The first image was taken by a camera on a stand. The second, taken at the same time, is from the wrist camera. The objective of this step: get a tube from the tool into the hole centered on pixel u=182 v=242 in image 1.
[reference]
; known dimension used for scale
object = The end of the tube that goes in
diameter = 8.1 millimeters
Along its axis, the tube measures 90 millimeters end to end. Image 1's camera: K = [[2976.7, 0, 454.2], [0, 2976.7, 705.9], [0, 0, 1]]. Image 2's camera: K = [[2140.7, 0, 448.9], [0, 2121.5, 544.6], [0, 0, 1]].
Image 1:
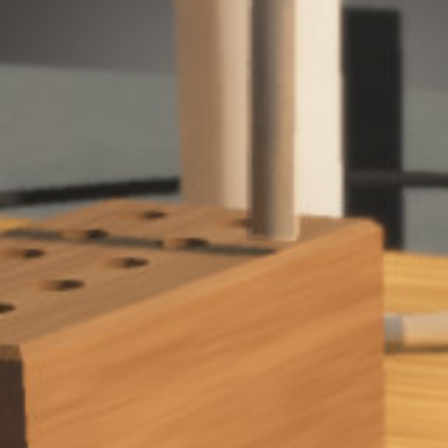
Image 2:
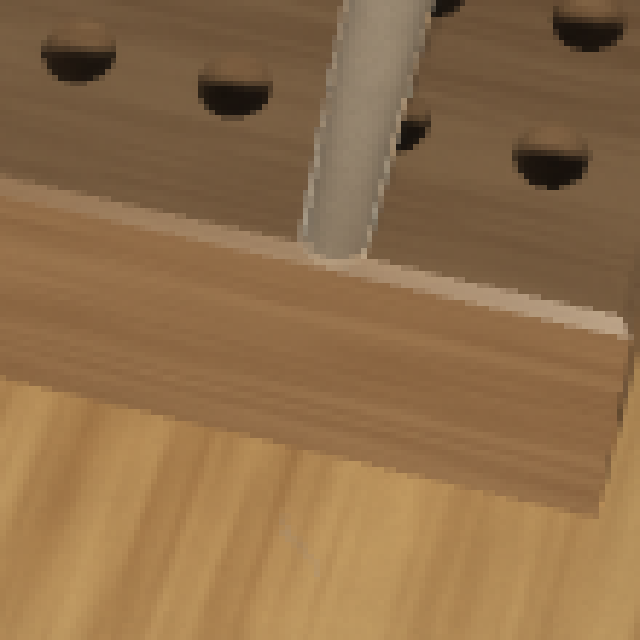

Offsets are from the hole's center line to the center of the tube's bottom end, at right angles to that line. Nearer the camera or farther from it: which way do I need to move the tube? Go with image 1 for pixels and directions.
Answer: Farther from it.
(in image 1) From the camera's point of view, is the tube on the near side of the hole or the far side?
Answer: The near side.
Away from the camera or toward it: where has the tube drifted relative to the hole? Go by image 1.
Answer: Toward it
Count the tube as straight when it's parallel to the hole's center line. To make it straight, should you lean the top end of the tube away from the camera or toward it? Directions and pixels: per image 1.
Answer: toward
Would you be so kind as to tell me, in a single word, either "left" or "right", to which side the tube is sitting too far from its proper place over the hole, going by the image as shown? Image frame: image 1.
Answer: right
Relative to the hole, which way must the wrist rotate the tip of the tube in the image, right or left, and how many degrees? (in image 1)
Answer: Right, 2 degrees
